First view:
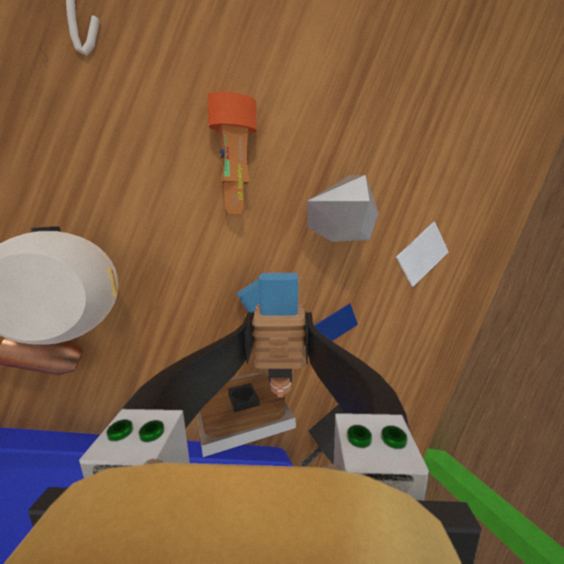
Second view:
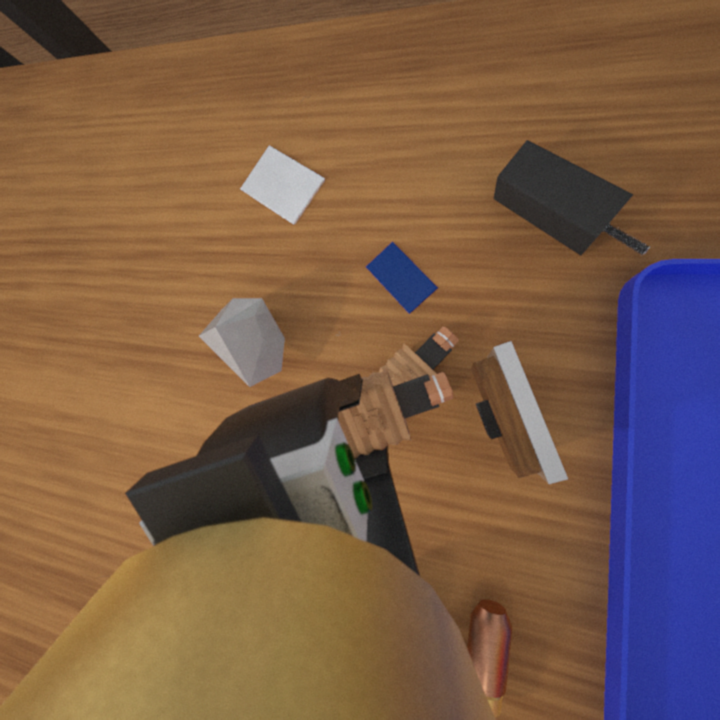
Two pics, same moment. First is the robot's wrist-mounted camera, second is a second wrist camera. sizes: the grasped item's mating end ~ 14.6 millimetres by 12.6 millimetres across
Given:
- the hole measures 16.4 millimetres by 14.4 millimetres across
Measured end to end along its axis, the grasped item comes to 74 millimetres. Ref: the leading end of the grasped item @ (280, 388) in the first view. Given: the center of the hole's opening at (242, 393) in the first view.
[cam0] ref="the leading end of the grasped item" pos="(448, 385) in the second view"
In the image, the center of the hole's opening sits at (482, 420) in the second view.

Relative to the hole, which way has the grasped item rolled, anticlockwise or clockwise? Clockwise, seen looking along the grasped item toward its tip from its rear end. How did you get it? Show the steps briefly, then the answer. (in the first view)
Across its tip, its midline runs from (271, 388) to (290, 388)
Matched to the hole, that would run from (271, 390) to (289, 386)
So it's rolled about 22° clockwise
Final answer: Clockwise
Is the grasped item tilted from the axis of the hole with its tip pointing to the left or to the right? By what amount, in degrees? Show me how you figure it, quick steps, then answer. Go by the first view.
Tip at (280, 388)
50 mm back along its center line: (279, 316)
If it were straight, that would be at (277, 313)
The difference has a component of 1.5 px to the right
At about 1.69 px/mm, that's 1.5 / 1.69 = 0.9 mm
Its rear end leans asin(0.9 / 50) = 1° that way, so its tip points to the left
Final answer: Left, 1 degree
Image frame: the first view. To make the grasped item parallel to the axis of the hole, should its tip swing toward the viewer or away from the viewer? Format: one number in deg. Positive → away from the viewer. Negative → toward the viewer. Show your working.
Tip at (280, 388)
50 mm back along its center line: (279, 316)
If it were straight, that would be at (277, 313)
The difference has a component of 2.9 px toward the viewer
At about 0.56 px/mm, that's 2.9 / 0.56 = 5.2 mm
Its rear end leans asin(5.2 / 50) = 6° that way, so its tip points away from the viewer
Final answer: -6
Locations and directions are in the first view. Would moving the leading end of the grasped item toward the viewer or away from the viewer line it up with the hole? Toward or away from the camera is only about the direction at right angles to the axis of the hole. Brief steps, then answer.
The first view: tip at (280, 388), hole at (242, 393)
The second view: tip at (448, 385), hole at (482, 420)
Let g be the gap along the axis, d the offset away from the first view's camera, and s the offset to the right in the first view
s ≈ 24.7 mm
In the first view it looks -0.4 mm out along the axis: 0.84 g + 0.54 d - 0.04 s = -0.4
In the second view it looks 8.4 mm out along the axis: 1.0 g + 0.04 d - 0.01 s = 8.4
Solving: g = 9.2 mm, d = -13.2 mm
Final answer: Away
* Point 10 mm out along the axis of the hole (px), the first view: (241, 379)
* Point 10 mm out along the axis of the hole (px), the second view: (462, 426)
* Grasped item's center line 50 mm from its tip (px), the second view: (344, 421)
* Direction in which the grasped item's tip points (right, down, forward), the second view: [0.94, -0.34, -0.10]
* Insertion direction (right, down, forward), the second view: [0.92, -0.34, -0.21]
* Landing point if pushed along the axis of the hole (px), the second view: (468, 378)
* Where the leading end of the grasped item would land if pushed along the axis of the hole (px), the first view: (281, 401)
